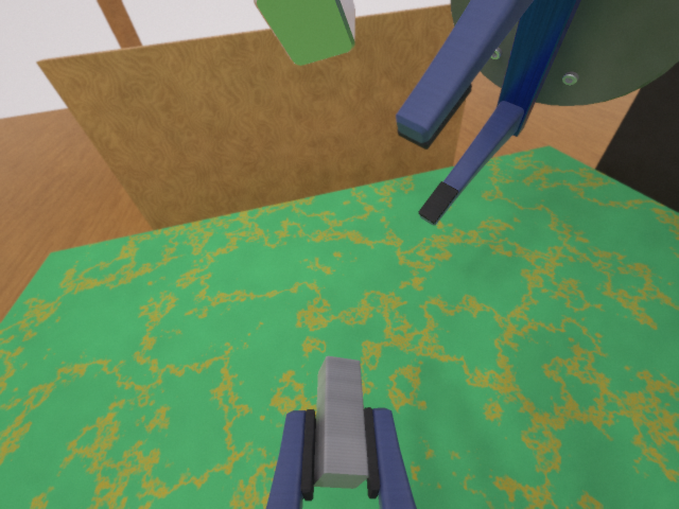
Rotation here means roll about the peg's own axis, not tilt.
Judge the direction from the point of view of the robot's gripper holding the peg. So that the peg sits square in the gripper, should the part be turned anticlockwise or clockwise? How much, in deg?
17 degrees anticlockwise
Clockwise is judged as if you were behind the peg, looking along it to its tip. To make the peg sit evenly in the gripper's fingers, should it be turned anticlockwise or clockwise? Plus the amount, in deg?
17 degrees anticlockwise
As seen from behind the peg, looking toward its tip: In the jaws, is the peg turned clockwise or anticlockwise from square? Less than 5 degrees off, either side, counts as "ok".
clockwise
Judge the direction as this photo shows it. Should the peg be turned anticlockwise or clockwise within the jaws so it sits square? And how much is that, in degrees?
17 degrees anticlockwise
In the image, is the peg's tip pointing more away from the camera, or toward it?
away
